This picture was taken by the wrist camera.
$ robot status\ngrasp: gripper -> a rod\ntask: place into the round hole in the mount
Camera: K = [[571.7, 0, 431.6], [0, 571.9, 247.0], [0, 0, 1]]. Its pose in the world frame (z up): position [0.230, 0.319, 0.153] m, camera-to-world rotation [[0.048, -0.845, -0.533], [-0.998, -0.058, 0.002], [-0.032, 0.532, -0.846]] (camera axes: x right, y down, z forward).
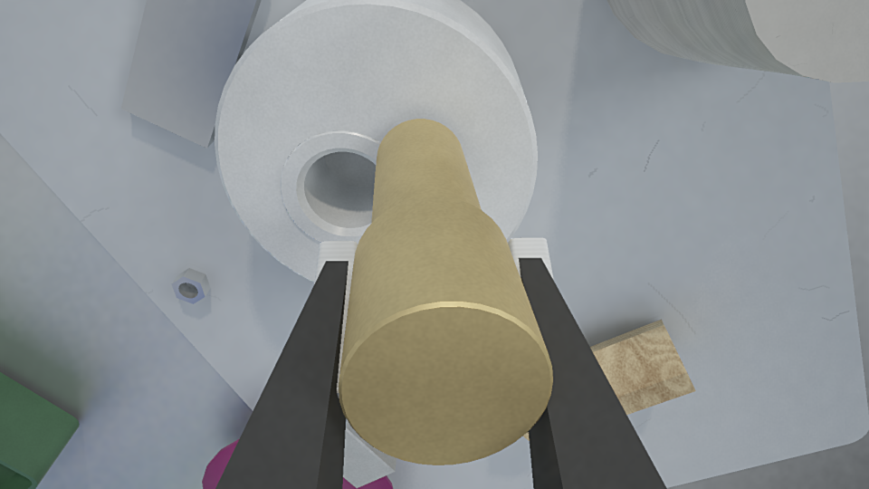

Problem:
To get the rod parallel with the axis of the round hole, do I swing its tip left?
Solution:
No
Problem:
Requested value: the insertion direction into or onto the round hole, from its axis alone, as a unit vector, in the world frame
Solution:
[0.00, 0.00, -1.00]
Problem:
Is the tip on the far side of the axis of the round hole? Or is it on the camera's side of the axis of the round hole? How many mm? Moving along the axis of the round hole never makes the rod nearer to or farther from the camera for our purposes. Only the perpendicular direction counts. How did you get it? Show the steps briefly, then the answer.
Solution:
Tip at [420, 161], round hole at [345, 194]
Gap along the axis ≈ 5.1 mm
Pushed straight in, it lands at [421, 154]
Its miss has a component of 57.5 px towards the camera
Scale that way ≈ 2.96 px/mm
Offset = 57.5 / 2.96 = 19.4 mm
Answer: 19.4 mm to the camera's side
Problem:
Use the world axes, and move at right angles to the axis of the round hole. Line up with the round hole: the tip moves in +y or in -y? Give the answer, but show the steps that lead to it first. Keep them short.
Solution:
Move right ≈ -19.4 mm, along [-0.22, -0.98, 0.00]
Move away from the camera ≈ 19.4 mm, along [-0.98, 0.22, 0.00]
y: -19.4 × -0.98 + 19.4 × 0.22 = 23.3 mm
Answer: +y
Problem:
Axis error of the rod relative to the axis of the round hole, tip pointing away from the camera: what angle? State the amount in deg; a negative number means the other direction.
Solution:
+5
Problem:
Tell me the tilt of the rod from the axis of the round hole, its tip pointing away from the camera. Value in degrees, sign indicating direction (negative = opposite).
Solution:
+5
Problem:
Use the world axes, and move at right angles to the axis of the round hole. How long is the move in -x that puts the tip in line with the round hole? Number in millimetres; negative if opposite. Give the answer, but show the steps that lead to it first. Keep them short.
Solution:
Move right ≈ -19.4 mm, along [-0.22, -0.98, 0.00]
Move away from the camera ≈ 19.4 mm, along [-0.98, 0.22, 0.00]
x: -19.4 × -0.22 + 19.4 × -0.98 = -14.7 mm
Answer: +14.7
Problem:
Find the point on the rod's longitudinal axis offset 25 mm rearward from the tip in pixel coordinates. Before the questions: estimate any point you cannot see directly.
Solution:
[424, 196]
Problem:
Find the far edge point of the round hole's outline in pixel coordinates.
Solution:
[337, 229]
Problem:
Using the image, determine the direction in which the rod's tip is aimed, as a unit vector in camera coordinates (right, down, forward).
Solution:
[-0.06, -0.48, 0.88]
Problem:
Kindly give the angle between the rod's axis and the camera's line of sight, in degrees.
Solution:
20
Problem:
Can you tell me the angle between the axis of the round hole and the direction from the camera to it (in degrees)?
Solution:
29
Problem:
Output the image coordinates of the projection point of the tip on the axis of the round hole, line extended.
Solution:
[342, 201]
